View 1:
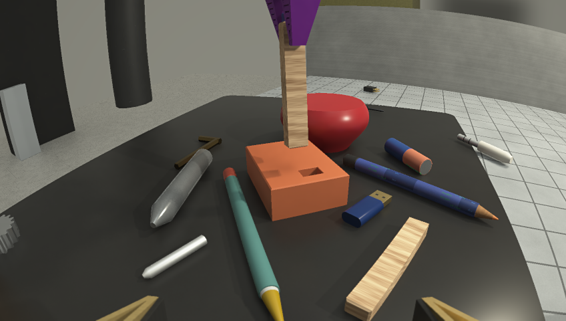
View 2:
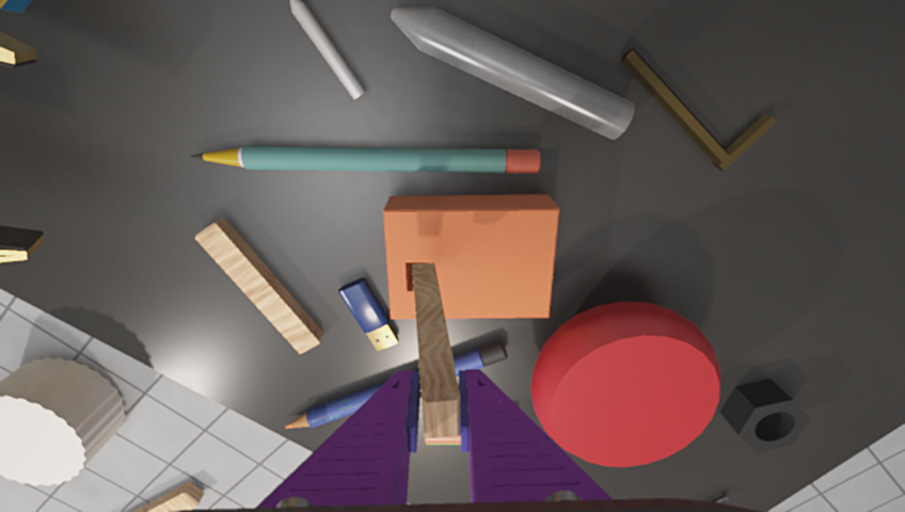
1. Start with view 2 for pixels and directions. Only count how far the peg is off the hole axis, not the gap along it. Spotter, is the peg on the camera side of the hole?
Yes

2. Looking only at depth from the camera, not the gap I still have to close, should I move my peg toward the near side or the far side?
Toward the far side.

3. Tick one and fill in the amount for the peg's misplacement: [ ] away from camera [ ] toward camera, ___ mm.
Toward camera, 8.5 mm

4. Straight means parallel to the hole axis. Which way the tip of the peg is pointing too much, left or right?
It points too much to the left.

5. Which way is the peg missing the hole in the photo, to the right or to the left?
It's missing it to the right.

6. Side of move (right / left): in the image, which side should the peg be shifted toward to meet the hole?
Left

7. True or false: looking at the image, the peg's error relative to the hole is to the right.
True
